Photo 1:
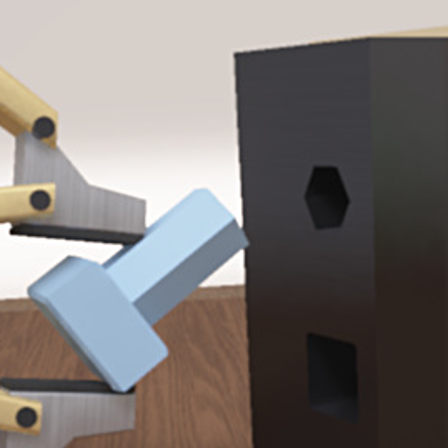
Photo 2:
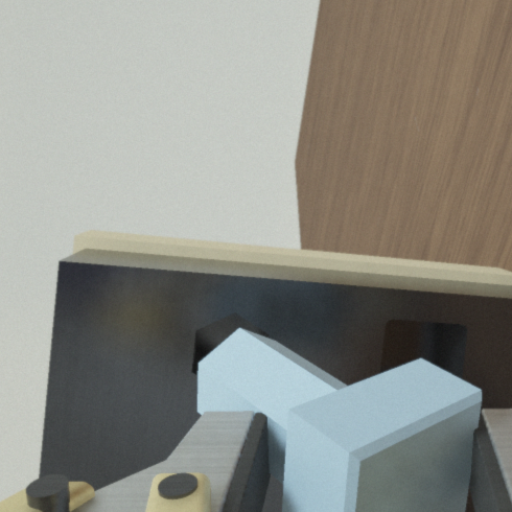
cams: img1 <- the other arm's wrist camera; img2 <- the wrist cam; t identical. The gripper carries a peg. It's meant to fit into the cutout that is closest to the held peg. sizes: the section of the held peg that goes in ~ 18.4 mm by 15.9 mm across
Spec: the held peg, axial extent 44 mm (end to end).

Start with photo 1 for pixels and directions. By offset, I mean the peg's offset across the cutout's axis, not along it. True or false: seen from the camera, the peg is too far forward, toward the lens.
True

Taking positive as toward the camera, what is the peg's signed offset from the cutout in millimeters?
+4.5 mm

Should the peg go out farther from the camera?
Yes

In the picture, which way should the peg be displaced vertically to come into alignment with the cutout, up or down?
Up

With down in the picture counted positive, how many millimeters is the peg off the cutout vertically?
1.2 mm

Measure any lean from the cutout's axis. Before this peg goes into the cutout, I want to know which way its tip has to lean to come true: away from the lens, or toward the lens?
Away from the lens

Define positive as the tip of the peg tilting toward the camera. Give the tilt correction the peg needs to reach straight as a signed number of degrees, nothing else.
-14

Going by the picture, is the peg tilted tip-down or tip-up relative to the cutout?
tip-up

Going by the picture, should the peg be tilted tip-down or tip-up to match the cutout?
tip-down
